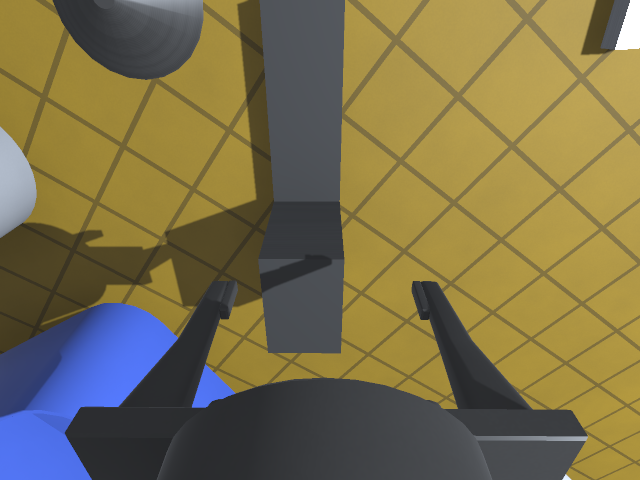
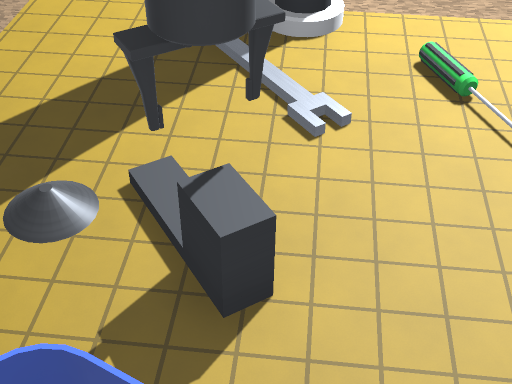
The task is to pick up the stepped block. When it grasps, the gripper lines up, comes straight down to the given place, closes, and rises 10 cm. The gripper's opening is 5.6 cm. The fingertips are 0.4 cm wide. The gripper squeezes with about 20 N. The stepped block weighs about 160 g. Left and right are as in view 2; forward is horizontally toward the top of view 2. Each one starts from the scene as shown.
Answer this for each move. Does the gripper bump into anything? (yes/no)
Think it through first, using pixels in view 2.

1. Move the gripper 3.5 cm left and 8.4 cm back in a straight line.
Path of the gripper's tip: (206, 112) to (124, 207)
Height above the table: 10.2 cm to 10.2 cm
Nothing is in the way.
Answer: no

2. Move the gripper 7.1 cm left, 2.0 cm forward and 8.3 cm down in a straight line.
Path of the gripper's tip: (206, 112) to (111, 195)
Height above the table: 10.2 cm to 1.9 cm
Nothing is in the way.
Answer: no
